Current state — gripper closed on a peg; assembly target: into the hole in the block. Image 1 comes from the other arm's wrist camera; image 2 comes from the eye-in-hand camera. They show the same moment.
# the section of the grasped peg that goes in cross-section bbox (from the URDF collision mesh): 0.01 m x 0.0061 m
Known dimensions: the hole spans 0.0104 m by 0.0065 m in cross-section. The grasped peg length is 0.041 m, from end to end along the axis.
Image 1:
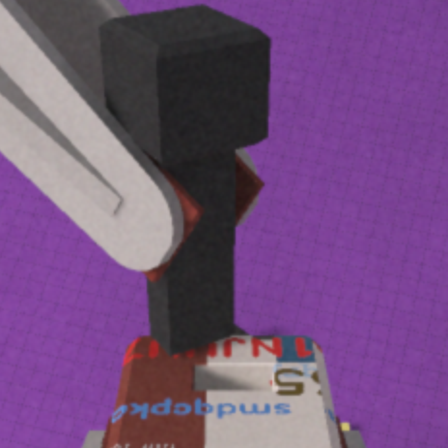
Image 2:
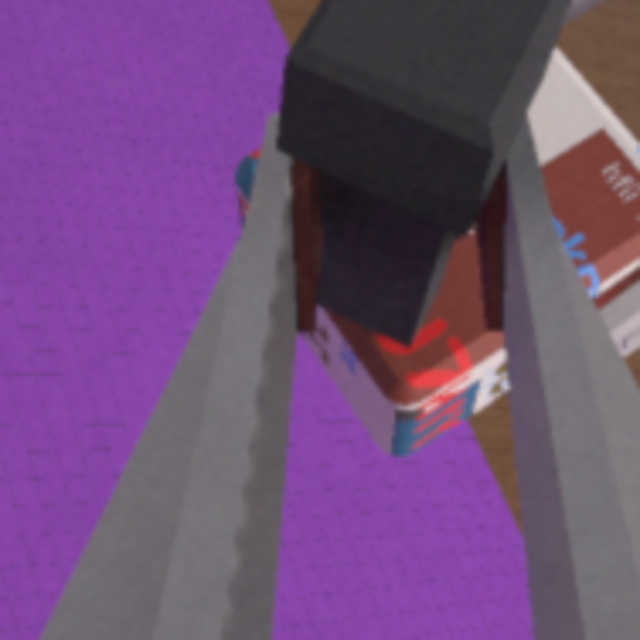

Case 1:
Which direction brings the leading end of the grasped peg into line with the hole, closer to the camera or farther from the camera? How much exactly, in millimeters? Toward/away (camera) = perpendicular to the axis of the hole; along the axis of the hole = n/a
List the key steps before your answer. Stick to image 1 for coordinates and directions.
Image 1: tip at [192, 335], hole at [234, 376]
Image 2: tip at [370, 293], hole at [417, 196]
Let g be the gap along the axis, d the offset away from image 1's camera, and s the offset to the right in image 1
s ≈ -5.6 mm
In image 1 it looks 5.6 mm out along the axis: 0.85 g + 0.52 d + 0.02 s = 5.6
In image 2 it looks -8.6 mm out along the axis: 0.44 g - 0.6 d + 0.67 s = -8.6
Solving: g = 1.2 mm, d = 9.0 mm
So: 9.0 mm closer
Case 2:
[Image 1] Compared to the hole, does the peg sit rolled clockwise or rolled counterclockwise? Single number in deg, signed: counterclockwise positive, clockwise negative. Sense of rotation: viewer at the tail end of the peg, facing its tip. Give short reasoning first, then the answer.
Across its tip, its midline runs from [160, 345] to [223, 324]
Matched to the hole, that would run from [156, 335] to [228, 335]
So it's rolled about 31° counterclockwise
So: 31
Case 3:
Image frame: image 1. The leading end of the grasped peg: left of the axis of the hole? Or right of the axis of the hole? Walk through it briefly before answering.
Tip at [192, 335], hole at [234, 376]
Gap along the axis ≈ 1.2 mm
Pushed straight in, it lands at [192, 342]
Its miss has a component of 41.6 px left
Scale that way ≈ 7.41 px/mm
Offset = 41.6 / 7.41 = 5.6 mm
So: Left
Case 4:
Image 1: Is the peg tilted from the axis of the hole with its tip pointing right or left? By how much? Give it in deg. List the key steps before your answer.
Tip at [192, 335]
30 mm back along its center line: [185, 121]
If it were straight, that would be at [187, 114]
The difference has a component of 1.1 px left
At about 8.41 px/mm, that's 1.1 / 8.41 = 0.1 mm
Its tail end leans asin(0.1 / 30) = 0° that way
So: 0 degrees
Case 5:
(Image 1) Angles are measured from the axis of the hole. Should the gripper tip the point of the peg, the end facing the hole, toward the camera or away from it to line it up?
Toward the camera
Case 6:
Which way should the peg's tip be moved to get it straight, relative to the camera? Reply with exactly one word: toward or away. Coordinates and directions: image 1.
toward
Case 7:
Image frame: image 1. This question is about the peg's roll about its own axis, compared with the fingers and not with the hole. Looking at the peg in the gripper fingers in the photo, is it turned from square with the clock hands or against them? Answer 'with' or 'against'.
with
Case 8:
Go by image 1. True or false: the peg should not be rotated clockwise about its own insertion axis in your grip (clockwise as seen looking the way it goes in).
True
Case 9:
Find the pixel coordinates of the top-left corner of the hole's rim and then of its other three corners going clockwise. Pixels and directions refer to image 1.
[195, 363], [273, 363], [275, 389], [193, 389]
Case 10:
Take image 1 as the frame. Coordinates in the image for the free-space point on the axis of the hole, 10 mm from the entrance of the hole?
[234, 307]
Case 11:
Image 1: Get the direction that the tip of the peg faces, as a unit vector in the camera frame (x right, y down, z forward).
[0.00, 0.80, 0.60]
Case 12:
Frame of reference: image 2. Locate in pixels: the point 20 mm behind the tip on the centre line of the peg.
[398, 178]
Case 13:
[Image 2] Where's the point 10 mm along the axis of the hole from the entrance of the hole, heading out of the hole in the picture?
[423, 143]
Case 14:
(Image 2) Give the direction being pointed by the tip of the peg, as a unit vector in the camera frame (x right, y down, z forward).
[-0.12, 0.56, 0.82]
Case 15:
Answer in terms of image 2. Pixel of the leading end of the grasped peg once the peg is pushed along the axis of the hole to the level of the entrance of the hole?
[370, 299]
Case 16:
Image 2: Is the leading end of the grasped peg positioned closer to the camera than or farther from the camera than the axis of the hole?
Closer
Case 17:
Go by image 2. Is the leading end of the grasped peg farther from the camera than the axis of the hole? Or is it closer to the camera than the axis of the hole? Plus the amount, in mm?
10.1 mm closer
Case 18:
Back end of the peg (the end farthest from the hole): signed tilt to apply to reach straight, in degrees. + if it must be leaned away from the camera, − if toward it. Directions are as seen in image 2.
-3°
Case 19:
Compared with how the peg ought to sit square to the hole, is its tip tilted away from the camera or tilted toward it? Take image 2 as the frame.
Toward it
